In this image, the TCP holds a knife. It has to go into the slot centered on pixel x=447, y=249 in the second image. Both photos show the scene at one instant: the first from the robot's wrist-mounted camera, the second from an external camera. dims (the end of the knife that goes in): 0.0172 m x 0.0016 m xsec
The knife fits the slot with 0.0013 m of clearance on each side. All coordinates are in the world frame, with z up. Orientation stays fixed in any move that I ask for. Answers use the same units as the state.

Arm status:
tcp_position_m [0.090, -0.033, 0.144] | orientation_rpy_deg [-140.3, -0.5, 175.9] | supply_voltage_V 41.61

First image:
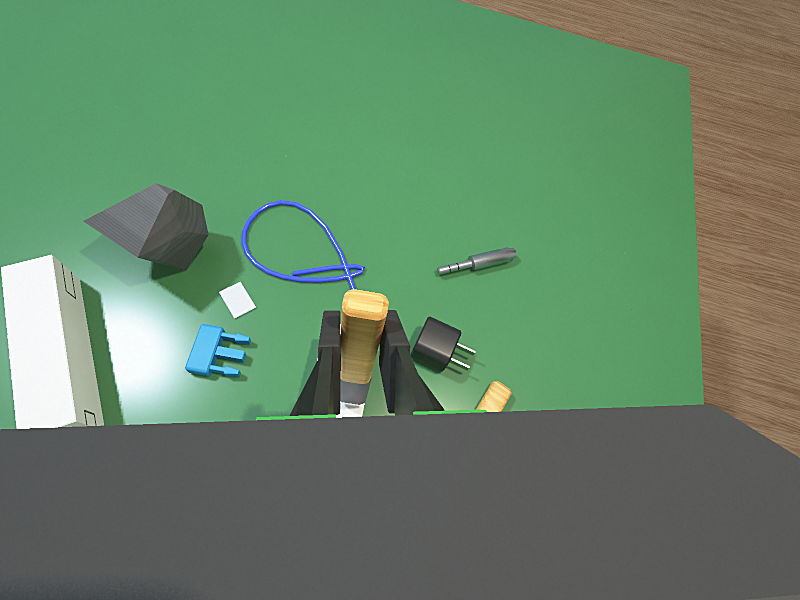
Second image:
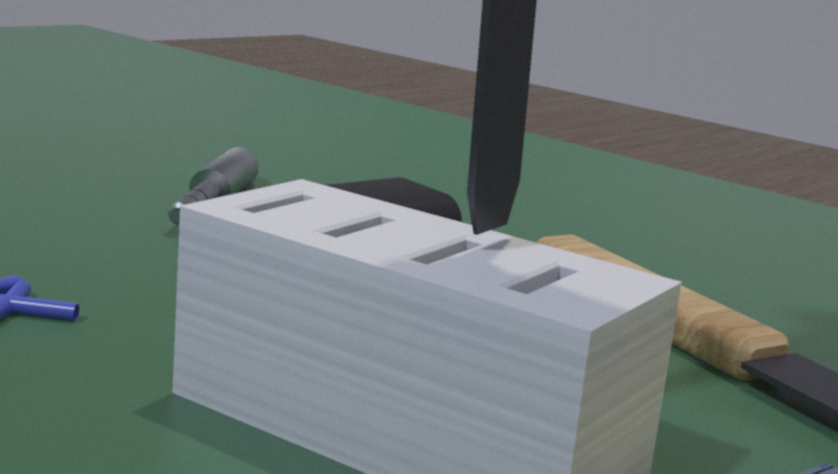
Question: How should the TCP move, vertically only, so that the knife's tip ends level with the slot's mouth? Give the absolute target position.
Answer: [0.090, -0.033, 0.141]
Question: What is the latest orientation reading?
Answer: [-140.3, -0.5, 175.9]
